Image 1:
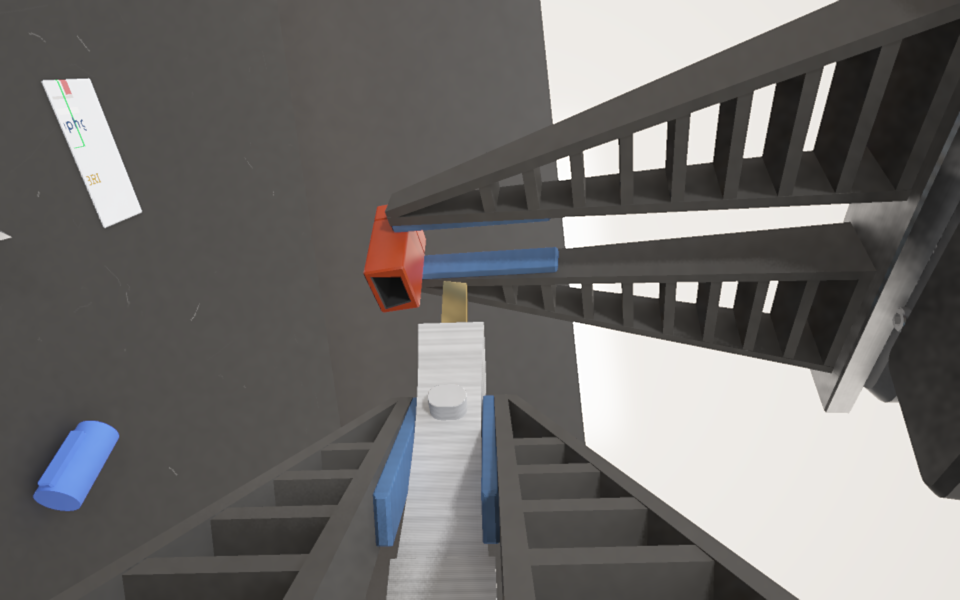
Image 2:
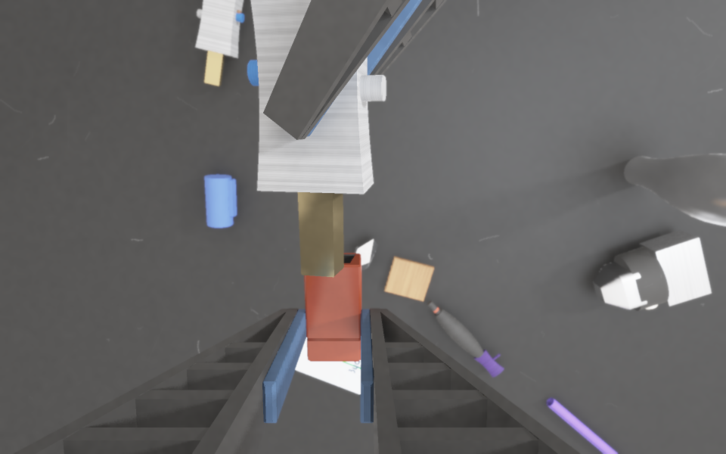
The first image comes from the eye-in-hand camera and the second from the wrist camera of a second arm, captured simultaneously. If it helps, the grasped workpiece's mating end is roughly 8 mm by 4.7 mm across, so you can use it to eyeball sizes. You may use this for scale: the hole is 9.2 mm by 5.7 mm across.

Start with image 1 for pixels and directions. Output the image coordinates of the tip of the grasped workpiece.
(456, 294)

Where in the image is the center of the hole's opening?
(392, 291)

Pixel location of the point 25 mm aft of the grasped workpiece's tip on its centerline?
(453, 394)

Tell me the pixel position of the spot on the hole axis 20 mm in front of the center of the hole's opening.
(381, 366)

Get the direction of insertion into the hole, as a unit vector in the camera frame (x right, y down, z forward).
[-0.01, -0.71, 0.70]

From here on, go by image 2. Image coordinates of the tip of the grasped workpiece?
(320, 271)

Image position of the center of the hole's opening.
(333, 258)

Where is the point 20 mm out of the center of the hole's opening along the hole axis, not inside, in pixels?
(331, 169)

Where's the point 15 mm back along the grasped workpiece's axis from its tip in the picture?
(318, 194)

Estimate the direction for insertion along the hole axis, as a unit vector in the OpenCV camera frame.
[0.00, 0.97, 0.26]

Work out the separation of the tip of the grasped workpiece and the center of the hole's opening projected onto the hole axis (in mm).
2.2

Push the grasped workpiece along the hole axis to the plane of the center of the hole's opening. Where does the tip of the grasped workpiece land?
(321, 282)

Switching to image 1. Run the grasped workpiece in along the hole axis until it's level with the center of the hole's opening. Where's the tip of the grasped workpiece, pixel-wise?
(456, 286)

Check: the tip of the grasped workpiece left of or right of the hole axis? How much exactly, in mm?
13.4 mm right

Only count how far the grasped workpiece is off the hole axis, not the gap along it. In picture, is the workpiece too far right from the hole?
Yes

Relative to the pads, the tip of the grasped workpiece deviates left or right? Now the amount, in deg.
0 deg

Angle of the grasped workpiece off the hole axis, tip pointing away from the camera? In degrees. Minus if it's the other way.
0

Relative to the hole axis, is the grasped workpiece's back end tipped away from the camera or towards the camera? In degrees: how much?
0 deg

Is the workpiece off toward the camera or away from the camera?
toward the camera

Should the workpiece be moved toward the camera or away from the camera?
away from the camera

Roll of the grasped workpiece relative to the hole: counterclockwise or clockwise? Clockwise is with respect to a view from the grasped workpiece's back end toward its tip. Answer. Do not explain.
Clockwise

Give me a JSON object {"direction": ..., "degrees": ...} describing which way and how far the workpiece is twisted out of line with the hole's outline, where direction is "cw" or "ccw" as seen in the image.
{"direction": "cw", "degrees": 10}
